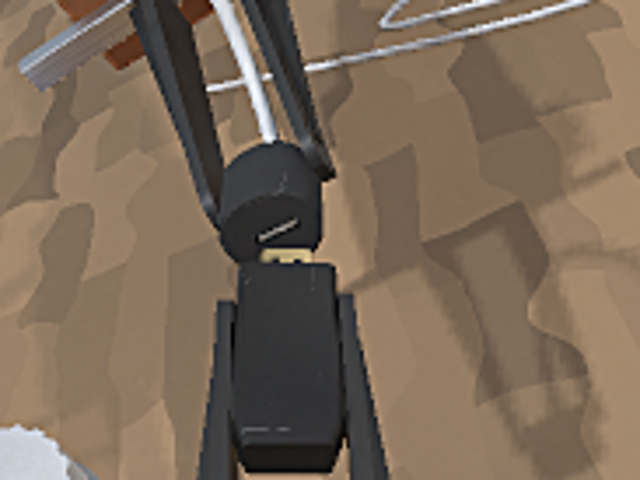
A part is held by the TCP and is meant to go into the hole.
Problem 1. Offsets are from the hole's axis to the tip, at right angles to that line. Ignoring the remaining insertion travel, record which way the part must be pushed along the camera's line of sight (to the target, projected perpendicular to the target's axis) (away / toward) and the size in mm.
Away, 1.3 mm
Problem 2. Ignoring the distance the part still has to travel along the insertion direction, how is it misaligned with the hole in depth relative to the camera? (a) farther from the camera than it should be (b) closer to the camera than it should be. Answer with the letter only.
b
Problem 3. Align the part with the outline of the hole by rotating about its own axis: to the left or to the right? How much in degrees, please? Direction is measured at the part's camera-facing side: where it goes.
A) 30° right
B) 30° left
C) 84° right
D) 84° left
B
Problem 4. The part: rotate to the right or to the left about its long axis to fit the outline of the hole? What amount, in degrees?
30° left
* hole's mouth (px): (277, 233)
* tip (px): (286, 254)
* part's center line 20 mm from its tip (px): (287, 334)
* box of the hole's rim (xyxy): [254, 218, 300, 247]
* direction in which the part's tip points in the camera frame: [-0.05, -0.60, 0.80]
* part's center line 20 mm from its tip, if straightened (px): (288, 333)
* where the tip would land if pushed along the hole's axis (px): (286, 226)
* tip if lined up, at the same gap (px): (277, 261)
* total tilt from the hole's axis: 0°
